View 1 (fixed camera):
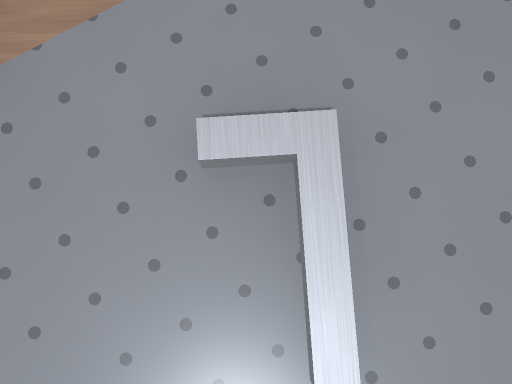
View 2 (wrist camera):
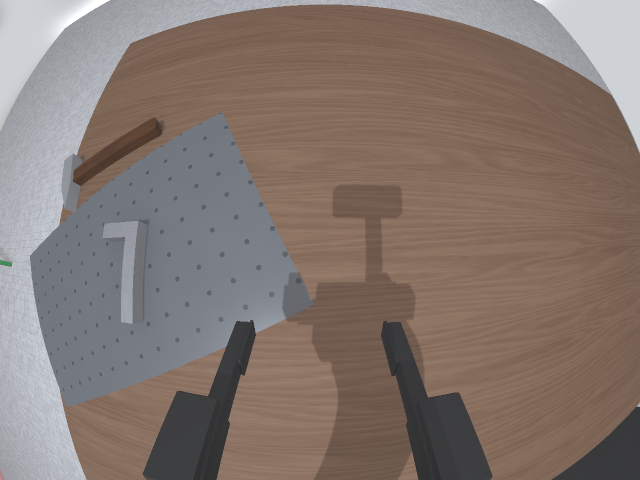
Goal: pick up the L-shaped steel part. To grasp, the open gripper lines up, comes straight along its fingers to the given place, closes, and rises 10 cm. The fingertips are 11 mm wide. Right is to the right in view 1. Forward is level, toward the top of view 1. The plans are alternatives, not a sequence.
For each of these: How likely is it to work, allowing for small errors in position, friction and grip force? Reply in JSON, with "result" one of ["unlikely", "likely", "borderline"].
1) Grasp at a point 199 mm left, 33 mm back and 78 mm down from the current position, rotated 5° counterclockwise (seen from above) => {"result": "unlikely"}
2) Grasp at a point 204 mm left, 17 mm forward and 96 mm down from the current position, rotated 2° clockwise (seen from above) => {"result": "likely"}
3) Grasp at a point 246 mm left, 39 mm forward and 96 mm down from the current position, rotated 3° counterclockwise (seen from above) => {"result": "unlikely"}
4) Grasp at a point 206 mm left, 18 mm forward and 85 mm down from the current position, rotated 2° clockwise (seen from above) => {"result": "borderline"}
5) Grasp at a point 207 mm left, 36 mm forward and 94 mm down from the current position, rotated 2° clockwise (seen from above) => {"result": "likely"}
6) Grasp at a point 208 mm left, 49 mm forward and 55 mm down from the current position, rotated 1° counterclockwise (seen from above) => {"result": "unlikely"}
